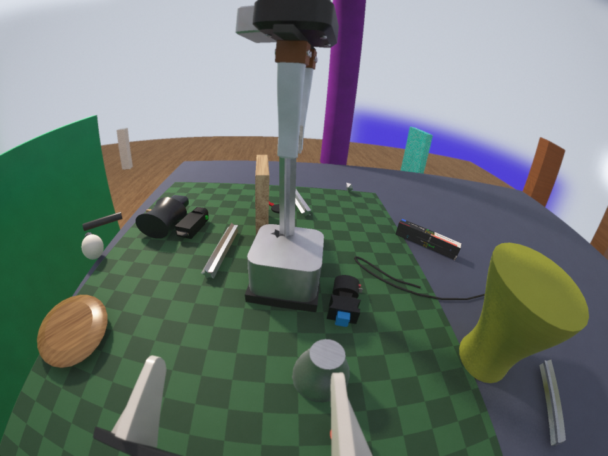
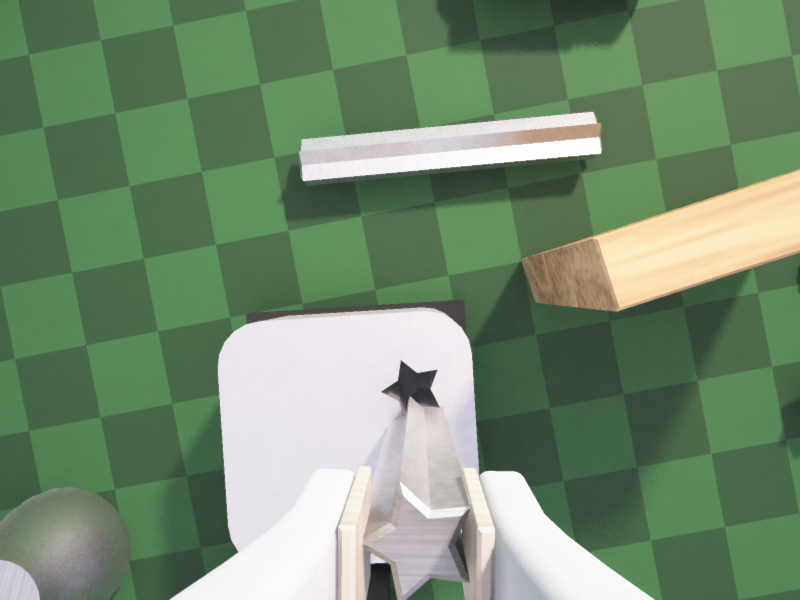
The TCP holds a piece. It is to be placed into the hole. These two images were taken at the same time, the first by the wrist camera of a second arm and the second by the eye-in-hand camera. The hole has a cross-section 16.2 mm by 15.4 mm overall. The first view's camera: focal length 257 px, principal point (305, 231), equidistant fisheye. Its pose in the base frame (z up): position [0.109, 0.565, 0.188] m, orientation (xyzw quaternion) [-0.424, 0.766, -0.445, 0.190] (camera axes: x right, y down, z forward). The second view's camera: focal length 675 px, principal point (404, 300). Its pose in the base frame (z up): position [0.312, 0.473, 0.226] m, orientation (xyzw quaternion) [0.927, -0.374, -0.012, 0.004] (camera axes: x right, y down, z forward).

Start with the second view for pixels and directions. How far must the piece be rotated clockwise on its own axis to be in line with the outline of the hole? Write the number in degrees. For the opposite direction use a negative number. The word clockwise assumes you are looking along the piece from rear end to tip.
-4

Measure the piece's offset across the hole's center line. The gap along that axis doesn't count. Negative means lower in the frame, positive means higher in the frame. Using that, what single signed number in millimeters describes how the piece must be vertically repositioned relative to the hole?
+9 mm

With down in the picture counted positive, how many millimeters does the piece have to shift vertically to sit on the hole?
-9 mm

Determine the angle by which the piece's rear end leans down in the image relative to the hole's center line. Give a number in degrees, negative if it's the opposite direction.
-3

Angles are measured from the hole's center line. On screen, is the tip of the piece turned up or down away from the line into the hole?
down

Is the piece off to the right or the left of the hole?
It's off to the right.

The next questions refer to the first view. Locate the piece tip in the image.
(287, 233)

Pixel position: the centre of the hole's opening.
(278, 233)

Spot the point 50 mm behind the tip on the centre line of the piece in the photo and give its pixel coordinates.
(288, 186)

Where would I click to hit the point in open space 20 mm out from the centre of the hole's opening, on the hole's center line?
(279, 215)

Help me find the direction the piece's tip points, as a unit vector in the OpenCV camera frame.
[-0.04, 0.85, 0.53]

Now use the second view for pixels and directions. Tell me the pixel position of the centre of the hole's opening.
(412, 390)

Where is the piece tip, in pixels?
(418, 424)

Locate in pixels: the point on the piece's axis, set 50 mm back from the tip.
(418, 464)

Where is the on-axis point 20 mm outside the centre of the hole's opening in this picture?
(412, 402)

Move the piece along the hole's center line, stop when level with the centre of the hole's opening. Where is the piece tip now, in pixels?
(418, 423)

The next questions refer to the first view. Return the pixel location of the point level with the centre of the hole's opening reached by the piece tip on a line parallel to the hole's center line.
(287, 233)
